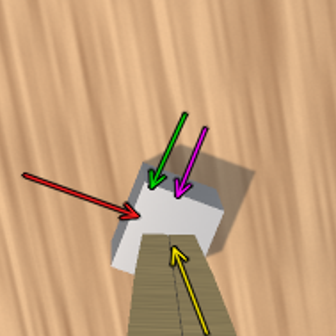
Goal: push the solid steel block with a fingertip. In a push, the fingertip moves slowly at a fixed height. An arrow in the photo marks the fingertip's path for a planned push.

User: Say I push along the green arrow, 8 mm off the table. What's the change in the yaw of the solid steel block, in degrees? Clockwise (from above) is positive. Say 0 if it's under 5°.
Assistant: -22
